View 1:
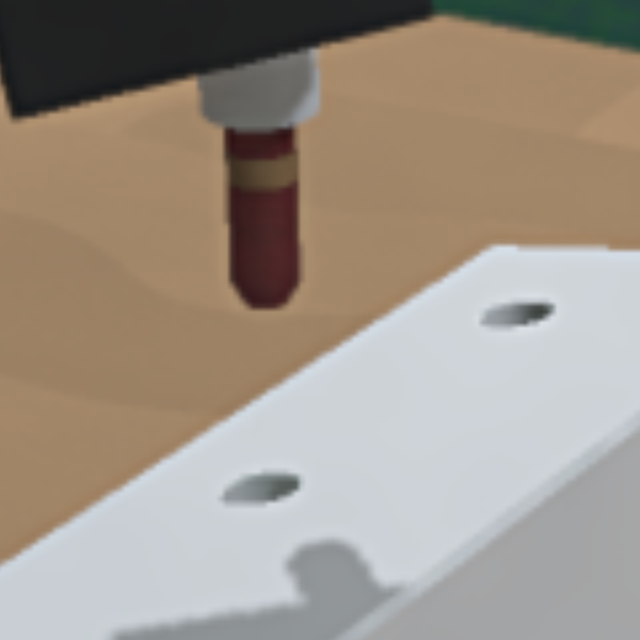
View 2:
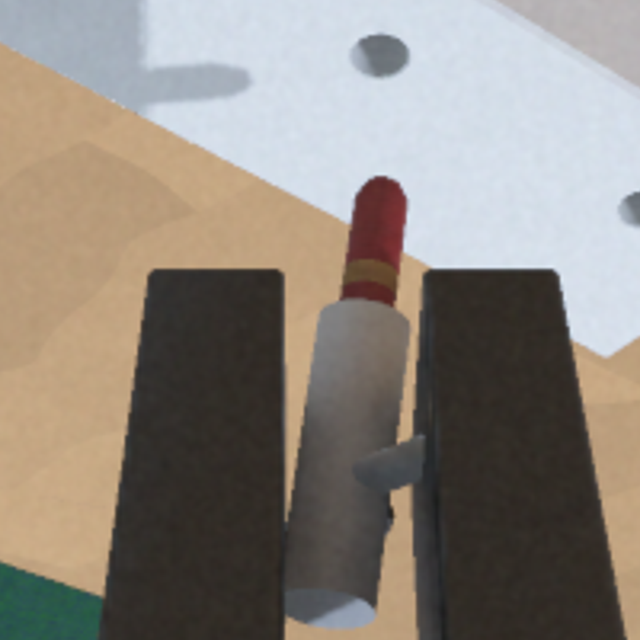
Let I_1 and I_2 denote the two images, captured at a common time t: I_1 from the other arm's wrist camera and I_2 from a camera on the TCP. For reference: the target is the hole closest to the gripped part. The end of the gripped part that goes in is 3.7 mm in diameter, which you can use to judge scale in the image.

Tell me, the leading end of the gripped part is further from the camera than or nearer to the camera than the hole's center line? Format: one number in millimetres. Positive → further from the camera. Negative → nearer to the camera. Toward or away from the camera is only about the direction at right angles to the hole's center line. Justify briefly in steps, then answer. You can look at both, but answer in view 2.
View 2: tip at [383, 186], hole at [379, 57]
View 1: tip at [266, 299], hole at [260, 488]
Let g be the gap along the axis, d the offset away from view 2's camera, and s the offset to the right in view 2
s ≈ -0.1 mm
In view 2 it looks 8.9 mm out along the axis: 0.71 g + 0.71 d = 8.9
In view 1 it looks 2.2 mm across the axis (right is positive): 1.0 d - 0.05 s = 2.2
Solving: g = 10.3 mm, d = 2.2 mm
Final answer: +2.2

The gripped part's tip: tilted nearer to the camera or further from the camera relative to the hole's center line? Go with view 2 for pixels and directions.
nearer

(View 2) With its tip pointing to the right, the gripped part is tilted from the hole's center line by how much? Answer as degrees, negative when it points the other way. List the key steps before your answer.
Tip at [383, 186]
30 mm back along its center line: [327, 590]
If it were straight, that would be at [397, 564]
The difference has a component of 71.5 px to the left
At about 16.55 px/mm, that's 71.5 / 16.55 = 4.3 mm
Its back end leans asin(4.3 / 30) = 8° that way, so its tip points to the right
Final answer: +8
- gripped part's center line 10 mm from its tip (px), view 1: [260, 125]
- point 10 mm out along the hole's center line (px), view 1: [226, 314]
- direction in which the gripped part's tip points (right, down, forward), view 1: [0.08, 0.91, 0.42]
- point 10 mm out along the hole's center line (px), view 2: [383, 161]
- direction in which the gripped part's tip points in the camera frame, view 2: [0.13, -0.84, 0.53]
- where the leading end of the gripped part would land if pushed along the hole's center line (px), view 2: [379, 78]
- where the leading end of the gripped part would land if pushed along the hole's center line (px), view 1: [300, 480]

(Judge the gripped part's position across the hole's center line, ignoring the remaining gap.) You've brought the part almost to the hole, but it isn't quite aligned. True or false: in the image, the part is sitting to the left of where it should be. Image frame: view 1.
False

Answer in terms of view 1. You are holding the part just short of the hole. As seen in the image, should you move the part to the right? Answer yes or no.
No
